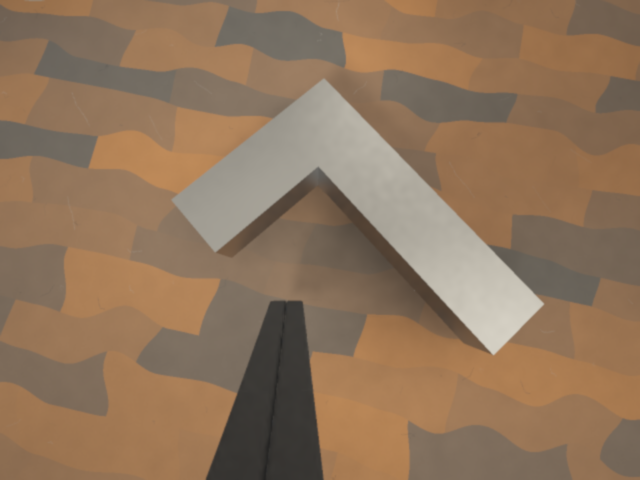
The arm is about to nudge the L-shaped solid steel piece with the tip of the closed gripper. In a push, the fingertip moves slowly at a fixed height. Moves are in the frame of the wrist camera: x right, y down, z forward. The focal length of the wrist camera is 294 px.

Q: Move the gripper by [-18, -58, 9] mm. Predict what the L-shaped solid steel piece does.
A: It slides, and turns clockwise by about 30° (seen from above).

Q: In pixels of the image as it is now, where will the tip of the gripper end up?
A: [242, 147]

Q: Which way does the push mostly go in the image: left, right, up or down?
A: up
